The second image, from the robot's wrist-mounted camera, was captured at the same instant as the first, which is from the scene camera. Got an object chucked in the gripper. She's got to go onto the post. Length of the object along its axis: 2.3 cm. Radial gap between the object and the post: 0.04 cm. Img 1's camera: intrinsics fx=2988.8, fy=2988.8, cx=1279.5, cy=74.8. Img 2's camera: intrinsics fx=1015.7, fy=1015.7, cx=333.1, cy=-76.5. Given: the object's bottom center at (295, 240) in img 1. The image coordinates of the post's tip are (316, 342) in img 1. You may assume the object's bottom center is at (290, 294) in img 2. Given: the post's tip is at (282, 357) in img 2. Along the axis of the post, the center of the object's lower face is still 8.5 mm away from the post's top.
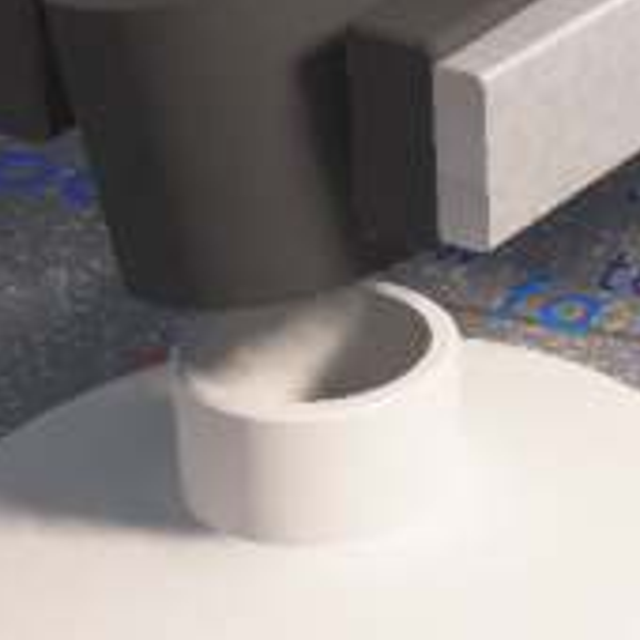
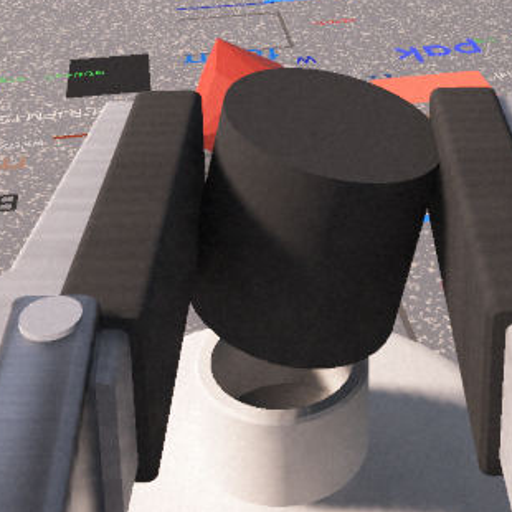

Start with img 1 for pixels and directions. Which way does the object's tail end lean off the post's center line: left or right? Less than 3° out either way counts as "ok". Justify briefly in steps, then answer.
Bottom at (295, 240)
10 mm back along its center line: (262, 114)
If it were straight, that would be at (287, 118)
The difference has a component of 24.4 px left
At about 14.64 px/mm, that's 24.4 / 14.64 = 1.7 mm
Its tail end leans asin(1.7 / 10) = 10° that way, so its bottom points right
=> Left
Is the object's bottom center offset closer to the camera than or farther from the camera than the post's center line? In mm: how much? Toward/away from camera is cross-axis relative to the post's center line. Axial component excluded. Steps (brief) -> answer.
Img 1: bottom at (295, 240), post at (316, 342)
Img 2: bottom at (290, 294), post at (282, 357)
Let g be the gap along the axis, d the offset away from img 1's camera, and s the offset to the right in img 1
s ≈ -1.0 mm
In img 1 it looks 7.6 mm out along the axis: 0.86 g + 0.51 d = 7.6
In img 2 it looks 6.6 mm out along the axis: 0.78 g - 0.51 d - 0.37 s = 6.6
Solving: g = 8.4 mm, d = 0.7 mm
=> Farther, 0.7 mm
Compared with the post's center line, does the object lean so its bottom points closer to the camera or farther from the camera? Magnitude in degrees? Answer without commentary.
Closer, 9°
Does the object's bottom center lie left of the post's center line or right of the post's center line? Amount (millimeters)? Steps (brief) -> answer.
Bottom at (295, 240), post at (316, 342)
Gap along the axis ≈ 8.5 mm
Pushed straight on, it lands at (302, 339)
Its miss has a component of 13.7 px left
Scale that way ≈ 14.13 px/mm
Offset = 13.7 / 14.13 = 1.0 mm
=> Left, 1.0 mm
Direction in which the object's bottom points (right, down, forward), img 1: [0.12, 0.93, 0.35]
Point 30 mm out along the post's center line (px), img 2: (277, 123)
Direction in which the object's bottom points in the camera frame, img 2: [-0.22, 0.94, 0.28]
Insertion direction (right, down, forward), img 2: [0.00, 0.96, 0.27]
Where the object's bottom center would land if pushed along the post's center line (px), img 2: (292, 356)
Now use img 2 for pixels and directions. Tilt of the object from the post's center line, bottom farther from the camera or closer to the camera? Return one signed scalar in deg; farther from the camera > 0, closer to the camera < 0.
1
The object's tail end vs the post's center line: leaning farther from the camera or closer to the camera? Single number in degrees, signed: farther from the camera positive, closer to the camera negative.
-1
